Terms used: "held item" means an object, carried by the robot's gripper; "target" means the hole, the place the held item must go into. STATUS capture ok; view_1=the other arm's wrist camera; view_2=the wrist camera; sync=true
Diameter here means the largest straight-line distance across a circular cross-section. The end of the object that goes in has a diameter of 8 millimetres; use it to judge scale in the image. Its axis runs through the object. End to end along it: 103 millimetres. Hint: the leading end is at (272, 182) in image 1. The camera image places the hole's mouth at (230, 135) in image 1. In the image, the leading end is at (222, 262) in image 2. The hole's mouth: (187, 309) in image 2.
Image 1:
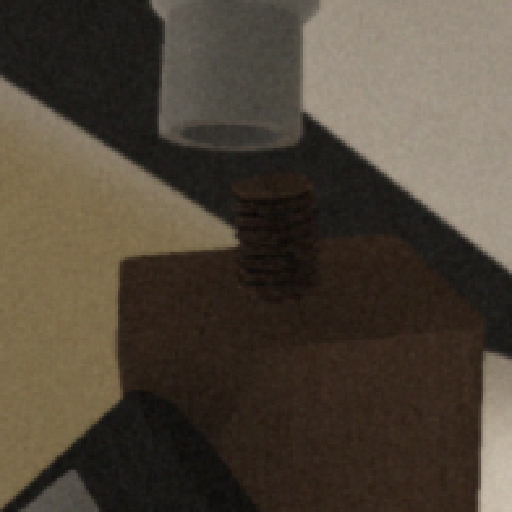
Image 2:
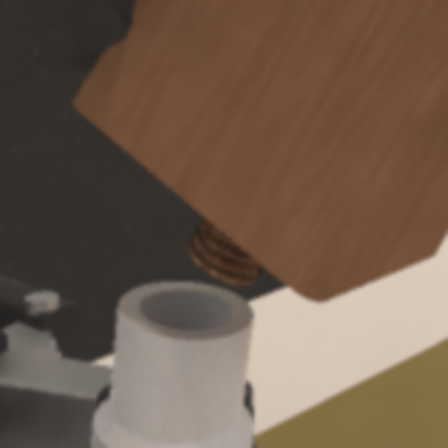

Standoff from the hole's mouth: 4 mm
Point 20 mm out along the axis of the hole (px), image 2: (207, 115)
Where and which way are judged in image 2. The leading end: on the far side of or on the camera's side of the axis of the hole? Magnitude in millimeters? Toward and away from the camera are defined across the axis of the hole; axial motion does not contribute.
Far side, 3 mm
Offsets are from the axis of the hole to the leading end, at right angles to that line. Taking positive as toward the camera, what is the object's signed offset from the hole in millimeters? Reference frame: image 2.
-3 mm
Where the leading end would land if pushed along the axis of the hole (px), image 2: (217, 298)
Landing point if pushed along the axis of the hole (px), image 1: (273, 139)
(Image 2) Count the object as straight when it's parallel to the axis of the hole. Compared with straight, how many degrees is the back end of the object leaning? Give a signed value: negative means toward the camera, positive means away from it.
-5°
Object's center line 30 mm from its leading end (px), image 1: (291, 490)
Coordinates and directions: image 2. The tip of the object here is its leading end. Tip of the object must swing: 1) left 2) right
2
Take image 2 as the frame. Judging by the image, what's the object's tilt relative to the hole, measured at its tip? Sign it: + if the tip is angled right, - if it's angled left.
-22°
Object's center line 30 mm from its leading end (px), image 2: (373, 10)
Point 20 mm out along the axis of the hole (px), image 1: (222, 359)
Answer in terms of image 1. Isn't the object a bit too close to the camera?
No
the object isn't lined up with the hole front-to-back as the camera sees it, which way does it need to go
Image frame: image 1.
forward, toward the camera
